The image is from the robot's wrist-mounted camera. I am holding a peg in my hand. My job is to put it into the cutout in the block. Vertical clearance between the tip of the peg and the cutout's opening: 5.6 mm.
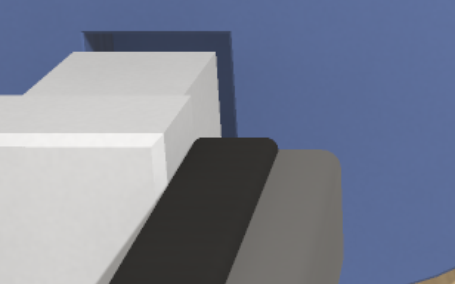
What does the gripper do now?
It's lined up and straight, so slide it straight in.
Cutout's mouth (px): (161, 103)
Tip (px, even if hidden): (151, 117)
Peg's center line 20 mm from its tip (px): (108, 172)
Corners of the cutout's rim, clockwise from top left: (82, 33), (228, 33), (237, 170), (96, 170)
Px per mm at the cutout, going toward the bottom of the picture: 7.1
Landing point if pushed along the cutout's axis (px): (161, 103)
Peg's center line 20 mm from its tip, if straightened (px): (109, 173)
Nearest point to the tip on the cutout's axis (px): (151, 116)
